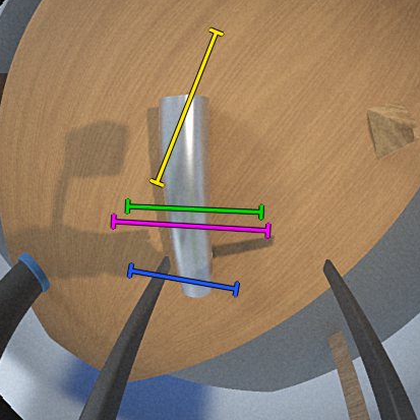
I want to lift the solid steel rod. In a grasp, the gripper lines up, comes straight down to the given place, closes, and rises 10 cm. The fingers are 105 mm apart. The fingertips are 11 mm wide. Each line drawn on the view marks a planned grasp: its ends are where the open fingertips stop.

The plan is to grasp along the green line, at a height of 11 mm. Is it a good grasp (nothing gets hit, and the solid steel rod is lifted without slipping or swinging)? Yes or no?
Yes
